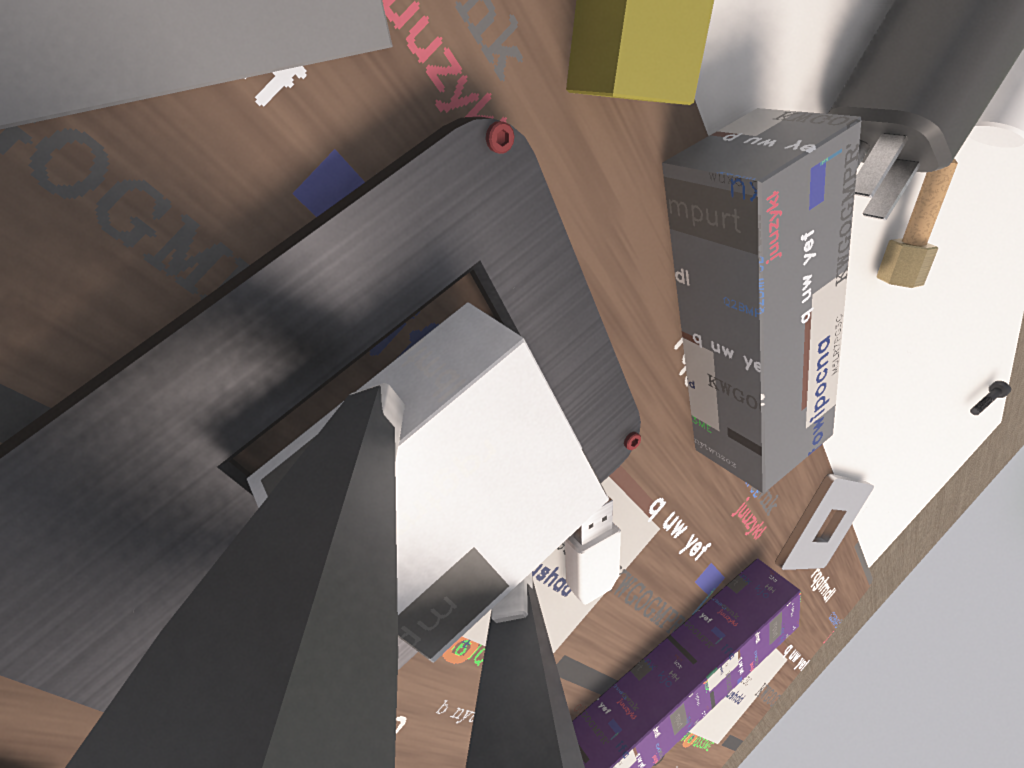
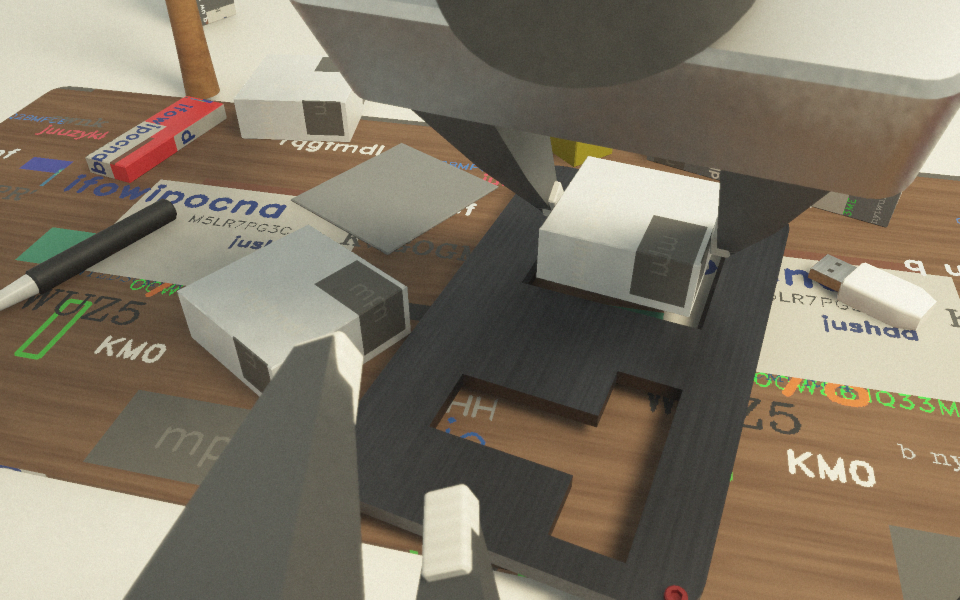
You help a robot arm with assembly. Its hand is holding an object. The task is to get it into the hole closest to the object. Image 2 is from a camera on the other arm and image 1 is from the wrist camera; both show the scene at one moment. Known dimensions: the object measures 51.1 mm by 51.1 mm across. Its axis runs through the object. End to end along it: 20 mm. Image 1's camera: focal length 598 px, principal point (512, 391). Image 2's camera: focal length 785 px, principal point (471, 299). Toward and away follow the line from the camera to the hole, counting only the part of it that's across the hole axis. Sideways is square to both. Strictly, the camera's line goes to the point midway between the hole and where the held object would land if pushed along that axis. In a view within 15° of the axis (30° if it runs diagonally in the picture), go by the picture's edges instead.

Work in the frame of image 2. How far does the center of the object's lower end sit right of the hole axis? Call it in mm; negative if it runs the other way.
-1
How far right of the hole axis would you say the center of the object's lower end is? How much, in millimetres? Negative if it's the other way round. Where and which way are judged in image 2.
-1
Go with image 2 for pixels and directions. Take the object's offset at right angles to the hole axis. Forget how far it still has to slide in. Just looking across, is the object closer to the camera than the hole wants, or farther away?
closer
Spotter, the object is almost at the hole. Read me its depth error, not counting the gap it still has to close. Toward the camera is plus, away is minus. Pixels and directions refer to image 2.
+2 mm
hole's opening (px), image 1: (433, 453)
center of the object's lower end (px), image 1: (427, 464)
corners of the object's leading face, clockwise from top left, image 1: (246, 477), (466, 301), (556, 454), (395, 598)
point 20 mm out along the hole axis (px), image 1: (479, 505)
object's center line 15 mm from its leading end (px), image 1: (461, 503)
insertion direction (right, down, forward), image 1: [-0.53, -0.42, 0.73]
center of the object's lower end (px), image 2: (631, 254)
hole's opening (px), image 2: (632, 254)
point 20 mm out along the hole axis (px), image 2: (639, 206)
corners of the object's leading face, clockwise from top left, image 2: (583, 202), (719, 233), (688, 318), (536, 278)
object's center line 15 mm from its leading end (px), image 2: (636, 218)
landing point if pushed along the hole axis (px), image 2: (630, 258)
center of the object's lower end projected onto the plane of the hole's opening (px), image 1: (424, 460)
